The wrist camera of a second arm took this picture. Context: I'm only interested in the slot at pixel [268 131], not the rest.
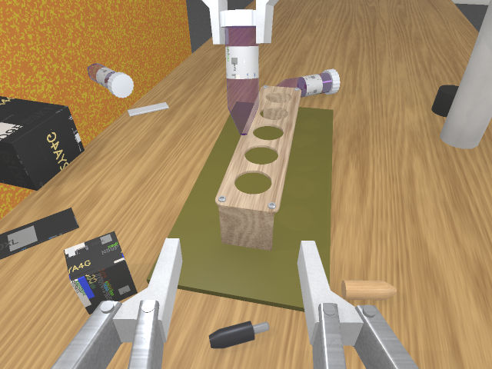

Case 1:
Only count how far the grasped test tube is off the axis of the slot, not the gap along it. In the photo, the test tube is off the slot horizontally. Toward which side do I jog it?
The right side
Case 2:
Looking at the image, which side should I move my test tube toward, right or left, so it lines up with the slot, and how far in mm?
Right, 22.9 mm
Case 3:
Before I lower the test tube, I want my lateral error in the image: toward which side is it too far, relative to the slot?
The left.
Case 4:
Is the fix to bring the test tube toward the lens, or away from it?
Away from the lens, 9.8 mm.
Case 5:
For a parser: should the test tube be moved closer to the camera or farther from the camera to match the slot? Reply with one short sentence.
It should be moved farther from the camera.
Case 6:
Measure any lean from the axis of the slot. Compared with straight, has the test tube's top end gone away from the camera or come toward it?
Away
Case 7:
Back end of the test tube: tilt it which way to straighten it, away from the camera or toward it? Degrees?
Toward the camera, 17.7°
